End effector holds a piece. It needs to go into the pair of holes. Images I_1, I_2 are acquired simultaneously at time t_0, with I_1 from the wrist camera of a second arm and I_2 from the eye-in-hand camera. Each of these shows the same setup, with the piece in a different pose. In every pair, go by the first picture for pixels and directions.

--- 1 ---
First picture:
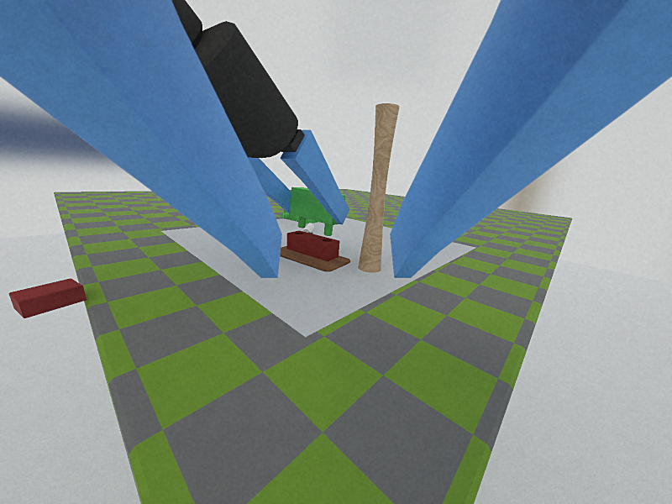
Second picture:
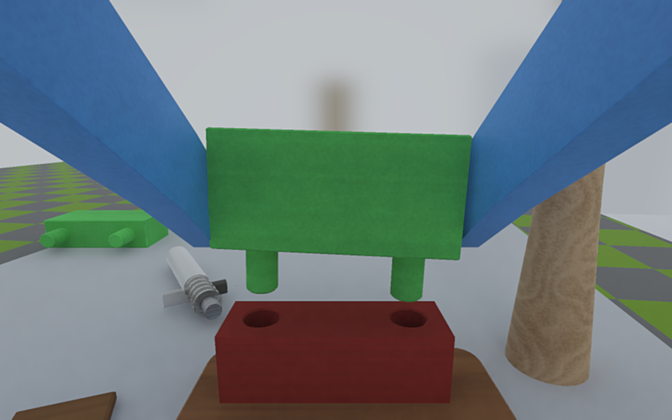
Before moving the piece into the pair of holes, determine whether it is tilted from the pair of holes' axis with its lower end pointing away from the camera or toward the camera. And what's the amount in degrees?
0 degrees

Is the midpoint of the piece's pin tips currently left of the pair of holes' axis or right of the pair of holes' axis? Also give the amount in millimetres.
Right, 1.5 mm

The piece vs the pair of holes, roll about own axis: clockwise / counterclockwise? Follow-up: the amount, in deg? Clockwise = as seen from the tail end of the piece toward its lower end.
Clockwise, 3 degrees

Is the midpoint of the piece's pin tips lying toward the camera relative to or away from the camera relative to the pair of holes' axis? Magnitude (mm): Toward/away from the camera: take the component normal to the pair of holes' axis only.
Away, 2.4 mm
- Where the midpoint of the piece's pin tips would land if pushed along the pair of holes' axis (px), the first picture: (314, 236)

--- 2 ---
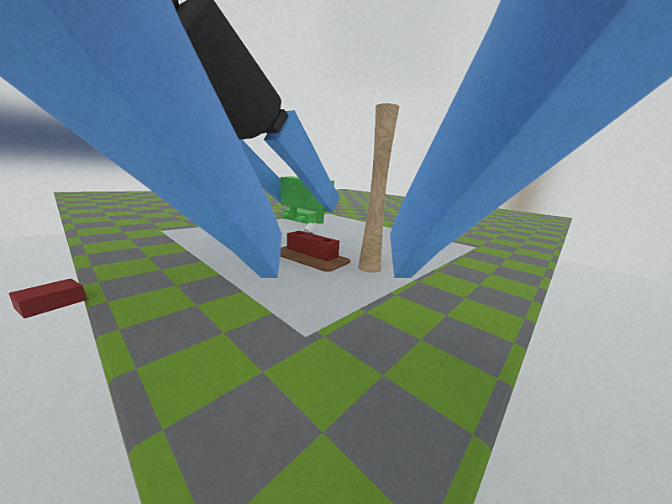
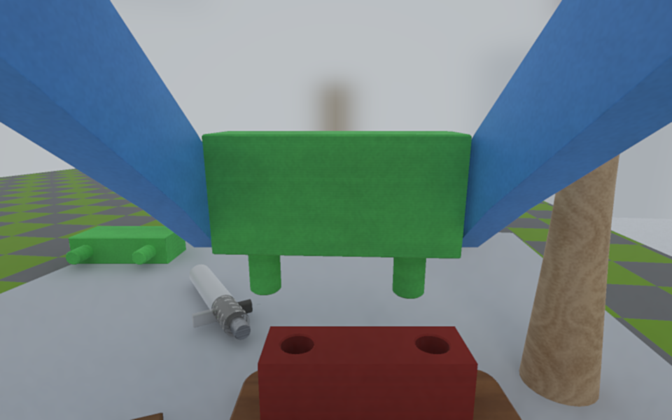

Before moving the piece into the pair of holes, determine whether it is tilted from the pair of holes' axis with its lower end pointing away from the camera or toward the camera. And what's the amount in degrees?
Away, 2 degrees

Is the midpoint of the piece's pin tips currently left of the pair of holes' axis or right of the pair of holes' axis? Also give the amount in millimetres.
Left, 7.4 mm

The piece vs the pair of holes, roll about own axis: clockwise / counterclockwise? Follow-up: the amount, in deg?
Clockwise, 3 degrees

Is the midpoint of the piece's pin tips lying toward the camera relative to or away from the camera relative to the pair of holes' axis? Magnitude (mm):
Away, 4.0 mm
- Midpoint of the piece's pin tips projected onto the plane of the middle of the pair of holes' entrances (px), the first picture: (305, 235)

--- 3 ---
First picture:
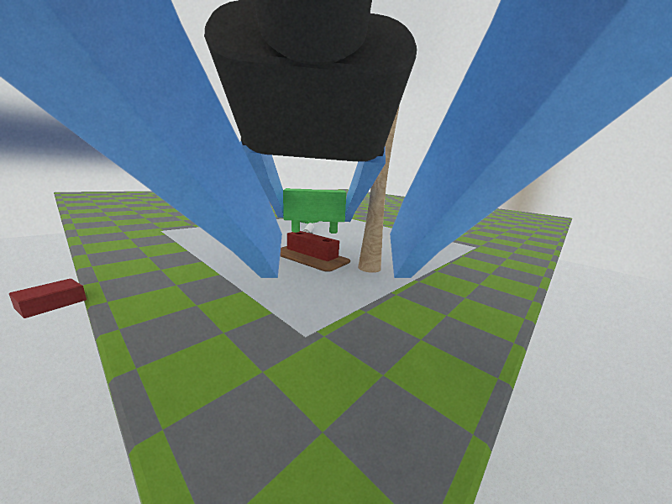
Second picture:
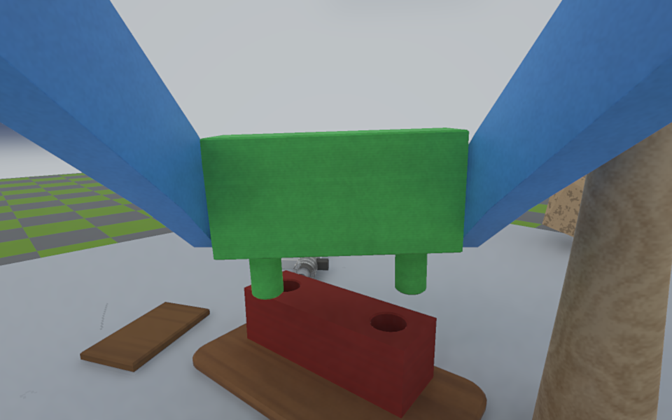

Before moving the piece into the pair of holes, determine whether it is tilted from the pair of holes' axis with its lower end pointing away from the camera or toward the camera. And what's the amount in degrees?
Away, 2 degrees

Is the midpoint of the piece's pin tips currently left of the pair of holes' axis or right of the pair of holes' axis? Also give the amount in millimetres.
Right, 2.0 mm

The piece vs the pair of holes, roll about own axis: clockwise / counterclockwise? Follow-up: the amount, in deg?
Counterclockwise, 38 degrees

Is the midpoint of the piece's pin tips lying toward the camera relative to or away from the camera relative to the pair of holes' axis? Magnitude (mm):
Toward, 8.2 mm
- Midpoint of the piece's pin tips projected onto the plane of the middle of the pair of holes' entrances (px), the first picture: (314, 238)

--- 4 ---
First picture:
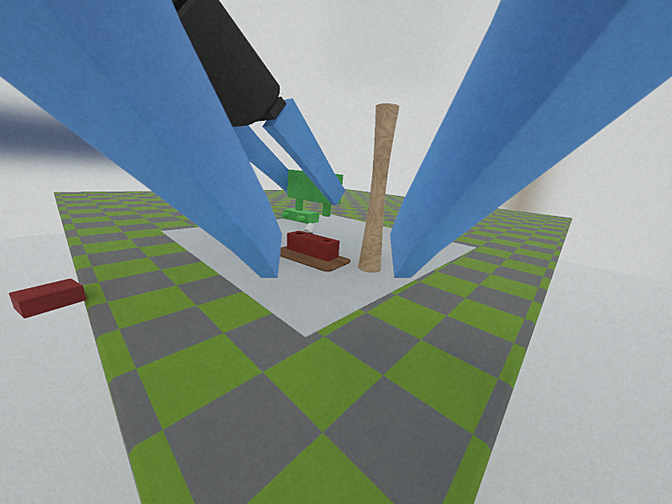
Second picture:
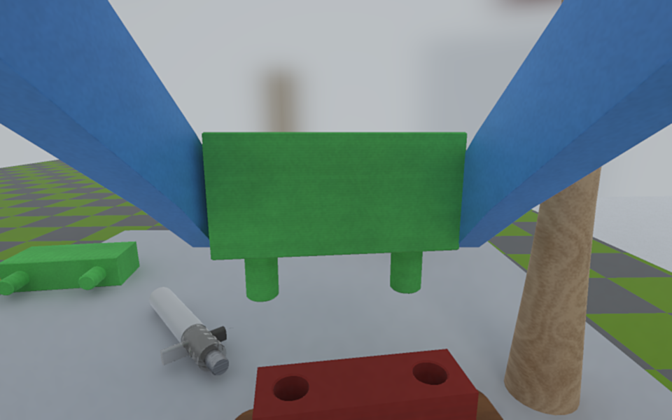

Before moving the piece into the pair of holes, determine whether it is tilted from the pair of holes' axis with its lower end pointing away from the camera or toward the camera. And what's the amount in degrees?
Toward, 1 degree

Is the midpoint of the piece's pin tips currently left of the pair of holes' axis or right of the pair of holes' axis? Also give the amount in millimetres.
Left, 1.5 mm

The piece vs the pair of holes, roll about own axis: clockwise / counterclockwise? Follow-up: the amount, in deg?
Clockwise, 1 degree

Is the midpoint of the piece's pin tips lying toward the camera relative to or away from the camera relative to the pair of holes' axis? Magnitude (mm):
Away, 8.2 mm
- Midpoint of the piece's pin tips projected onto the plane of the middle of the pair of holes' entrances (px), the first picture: (311, 234)

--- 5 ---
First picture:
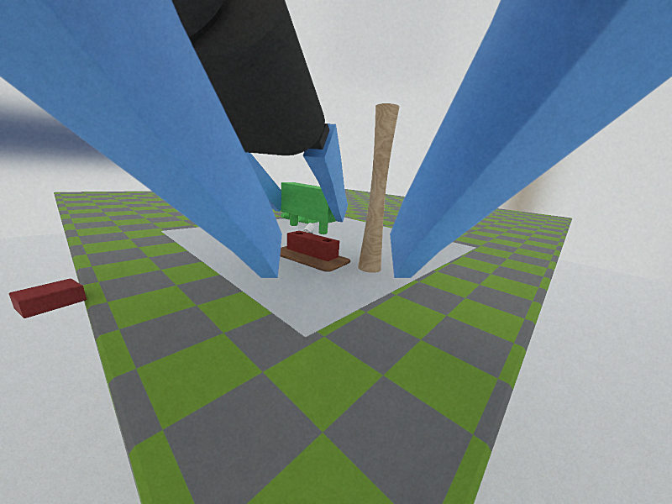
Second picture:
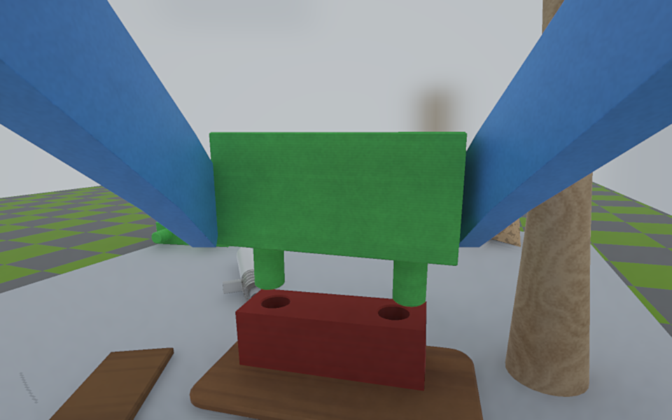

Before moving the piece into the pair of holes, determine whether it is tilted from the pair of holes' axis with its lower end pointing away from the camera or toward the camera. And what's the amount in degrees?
Away, 2 degrees

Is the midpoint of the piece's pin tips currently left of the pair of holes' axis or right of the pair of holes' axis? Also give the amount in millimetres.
Left, 5.2 mm

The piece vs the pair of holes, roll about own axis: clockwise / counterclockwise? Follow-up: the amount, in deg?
0 degrees

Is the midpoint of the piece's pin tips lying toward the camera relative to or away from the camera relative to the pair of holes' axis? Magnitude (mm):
Toward, 14.4 mm
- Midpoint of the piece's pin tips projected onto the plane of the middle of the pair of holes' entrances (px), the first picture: (307, 240)

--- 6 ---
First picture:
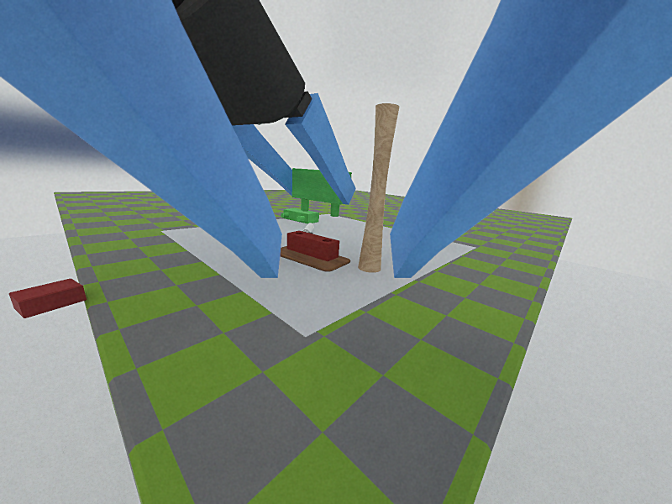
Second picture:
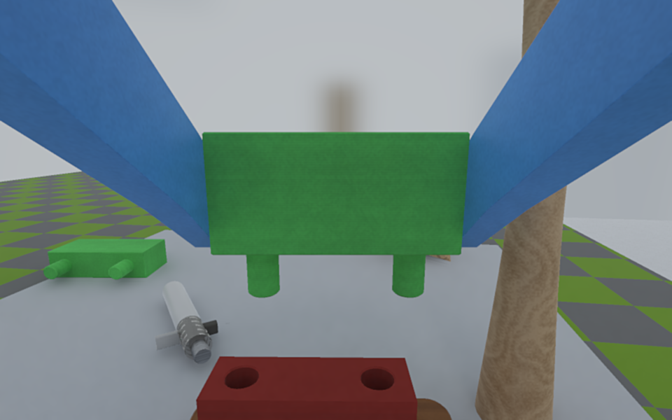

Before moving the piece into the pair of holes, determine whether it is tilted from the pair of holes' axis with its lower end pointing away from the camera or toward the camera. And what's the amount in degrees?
0 degrees

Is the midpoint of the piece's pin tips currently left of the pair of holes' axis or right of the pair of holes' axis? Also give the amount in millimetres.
Right, 5.8 mm

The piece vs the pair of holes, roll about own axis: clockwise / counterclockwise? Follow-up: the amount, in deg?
Counterclockwise, 1 degree

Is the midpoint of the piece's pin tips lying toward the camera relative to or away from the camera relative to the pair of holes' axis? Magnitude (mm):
Toward, 4.9 mm
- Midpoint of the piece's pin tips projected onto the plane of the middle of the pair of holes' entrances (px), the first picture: (317, 238)
